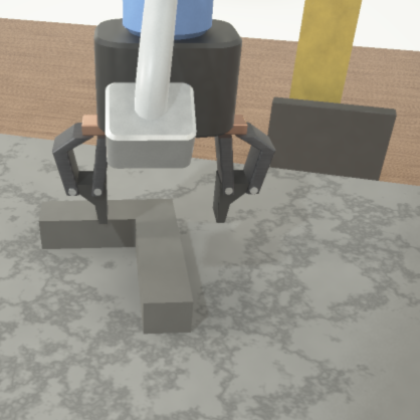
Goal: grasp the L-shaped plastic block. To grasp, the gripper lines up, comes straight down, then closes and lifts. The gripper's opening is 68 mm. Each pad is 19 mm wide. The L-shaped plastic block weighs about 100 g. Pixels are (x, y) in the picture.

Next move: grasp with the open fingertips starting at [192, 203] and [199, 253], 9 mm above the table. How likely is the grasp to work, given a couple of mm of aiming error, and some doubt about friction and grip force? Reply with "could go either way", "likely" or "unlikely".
unlikely
